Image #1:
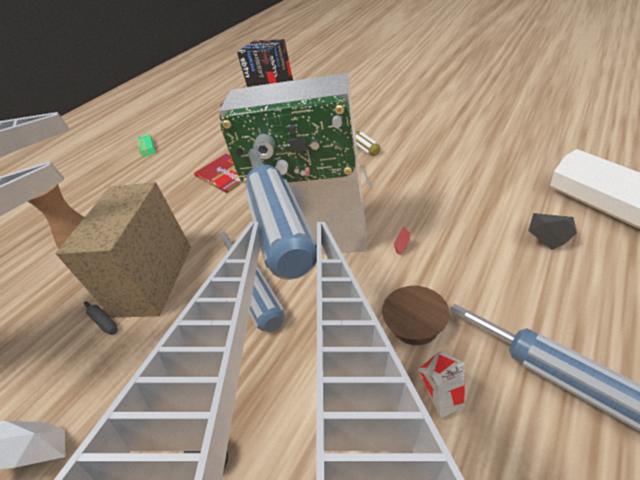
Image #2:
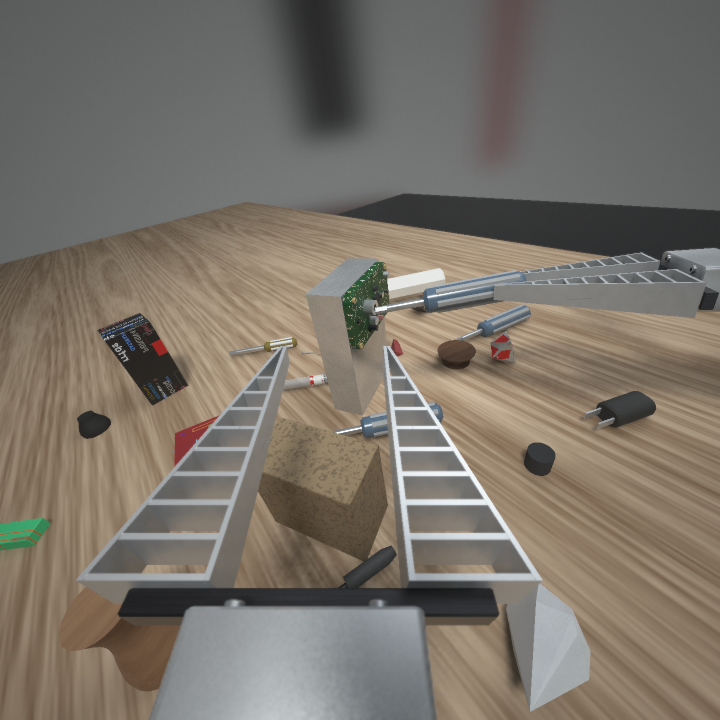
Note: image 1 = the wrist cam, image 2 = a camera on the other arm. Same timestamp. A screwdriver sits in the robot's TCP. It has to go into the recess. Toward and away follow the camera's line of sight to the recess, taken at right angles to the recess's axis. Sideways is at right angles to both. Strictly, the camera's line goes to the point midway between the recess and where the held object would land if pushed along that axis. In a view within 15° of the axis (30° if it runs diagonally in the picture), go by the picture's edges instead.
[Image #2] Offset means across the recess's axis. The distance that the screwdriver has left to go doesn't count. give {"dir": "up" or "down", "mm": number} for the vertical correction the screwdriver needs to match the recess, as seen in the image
{"dir": "up", "mm": 2.6}

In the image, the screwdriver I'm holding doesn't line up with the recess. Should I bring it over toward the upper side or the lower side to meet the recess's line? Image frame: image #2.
upper

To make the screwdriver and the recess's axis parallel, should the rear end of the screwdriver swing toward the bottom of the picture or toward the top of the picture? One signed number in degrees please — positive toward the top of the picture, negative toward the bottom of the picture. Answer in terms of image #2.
-15

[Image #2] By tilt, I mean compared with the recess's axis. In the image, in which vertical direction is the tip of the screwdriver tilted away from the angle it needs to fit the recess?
Down

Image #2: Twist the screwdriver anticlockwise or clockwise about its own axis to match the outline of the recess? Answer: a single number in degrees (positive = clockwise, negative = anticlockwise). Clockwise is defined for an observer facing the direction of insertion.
-10

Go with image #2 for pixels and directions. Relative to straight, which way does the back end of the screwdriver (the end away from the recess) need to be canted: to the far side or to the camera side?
Camera side

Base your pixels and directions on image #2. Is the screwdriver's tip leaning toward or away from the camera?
It's leaning toward the camera.

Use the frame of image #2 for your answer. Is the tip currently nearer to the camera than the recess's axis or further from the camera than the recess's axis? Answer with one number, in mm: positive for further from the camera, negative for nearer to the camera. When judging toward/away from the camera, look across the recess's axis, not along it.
-5.1

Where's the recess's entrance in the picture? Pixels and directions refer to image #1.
(262, 150)

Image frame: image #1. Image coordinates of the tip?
(253, 152)

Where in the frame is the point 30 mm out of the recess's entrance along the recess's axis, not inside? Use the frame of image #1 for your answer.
(253, 177)

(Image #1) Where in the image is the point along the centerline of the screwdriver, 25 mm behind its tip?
(259, 168)

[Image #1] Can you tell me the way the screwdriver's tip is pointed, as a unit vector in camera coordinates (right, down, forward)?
[-0.27, -0.54, 0.80]

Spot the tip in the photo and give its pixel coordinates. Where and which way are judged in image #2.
(375, 310)

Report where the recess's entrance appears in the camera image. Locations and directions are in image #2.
(375, 307)

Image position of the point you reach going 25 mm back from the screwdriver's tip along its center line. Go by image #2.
(404, 305)

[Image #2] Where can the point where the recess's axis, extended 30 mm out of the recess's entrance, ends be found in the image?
(408, 310)

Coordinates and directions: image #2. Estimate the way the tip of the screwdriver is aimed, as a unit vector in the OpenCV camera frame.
[-0.97, 0.15, 0.18]

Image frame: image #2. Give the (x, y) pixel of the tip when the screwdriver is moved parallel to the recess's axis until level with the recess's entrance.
(372, 310)

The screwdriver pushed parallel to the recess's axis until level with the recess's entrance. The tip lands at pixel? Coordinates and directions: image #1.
(254, 150)

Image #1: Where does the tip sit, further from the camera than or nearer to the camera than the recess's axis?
further

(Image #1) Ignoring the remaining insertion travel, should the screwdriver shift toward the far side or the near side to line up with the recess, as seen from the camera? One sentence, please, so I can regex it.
It should shift toward the near side.
